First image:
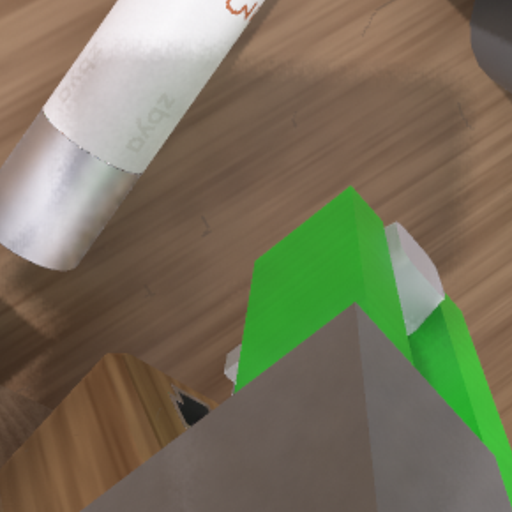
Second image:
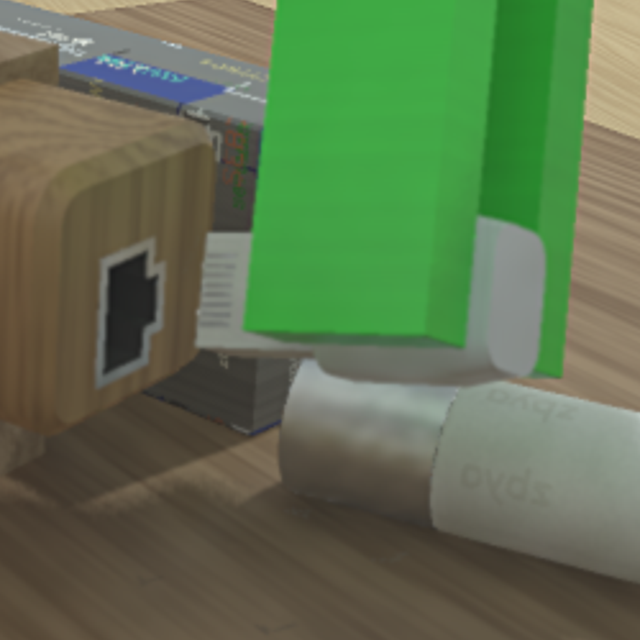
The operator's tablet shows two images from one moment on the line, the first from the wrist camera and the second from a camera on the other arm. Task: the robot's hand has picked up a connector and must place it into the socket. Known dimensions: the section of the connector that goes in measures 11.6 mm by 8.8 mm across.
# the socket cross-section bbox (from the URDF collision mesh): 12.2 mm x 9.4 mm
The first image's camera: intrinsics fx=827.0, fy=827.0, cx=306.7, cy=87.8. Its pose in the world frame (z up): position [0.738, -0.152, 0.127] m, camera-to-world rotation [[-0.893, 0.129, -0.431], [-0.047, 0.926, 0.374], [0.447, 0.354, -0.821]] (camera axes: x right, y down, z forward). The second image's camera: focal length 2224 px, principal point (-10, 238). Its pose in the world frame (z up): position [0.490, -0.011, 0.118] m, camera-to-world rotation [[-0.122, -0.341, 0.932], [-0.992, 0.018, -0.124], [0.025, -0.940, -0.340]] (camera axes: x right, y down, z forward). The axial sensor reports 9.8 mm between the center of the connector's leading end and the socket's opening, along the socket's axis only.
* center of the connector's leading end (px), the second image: (218, 295)
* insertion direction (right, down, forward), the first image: [-0.68, 0.73, -0.05]
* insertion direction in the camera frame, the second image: [-0.78, -0.23, 0.59]
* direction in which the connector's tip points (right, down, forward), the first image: [-0.76, 0.63, 0.15]
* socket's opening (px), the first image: (205, 424)
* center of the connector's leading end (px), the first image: (248, 388)
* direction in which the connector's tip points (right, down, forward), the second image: [-0.76, 0.00, 0.65]

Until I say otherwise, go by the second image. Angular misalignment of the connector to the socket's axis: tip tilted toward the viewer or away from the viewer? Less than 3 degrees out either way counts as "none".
away
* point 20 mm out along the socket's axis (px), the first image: (290, 329)
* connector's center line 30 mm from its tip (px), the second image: (483, 299)
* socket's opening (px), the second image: (125, 312)
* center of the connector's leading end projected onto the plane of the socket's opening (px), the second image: (139, 271)

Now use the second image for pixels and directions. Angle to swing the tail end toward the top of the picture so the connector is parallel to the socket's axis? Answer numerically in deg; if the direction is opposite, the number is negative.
-12.8
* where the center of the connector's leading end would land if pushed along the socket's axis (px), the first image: (204, 437)

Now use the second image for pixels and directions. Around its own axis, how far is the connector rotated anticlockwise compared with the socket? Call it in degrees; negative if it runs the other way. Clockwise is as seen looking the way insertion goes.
-25.2

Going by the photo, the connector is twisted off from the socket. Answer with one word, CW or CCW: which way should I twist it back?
CCW

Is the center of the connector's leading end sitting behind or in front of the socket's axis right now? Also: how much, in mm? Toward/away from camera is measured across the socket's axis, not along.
behind, 0.4 mm
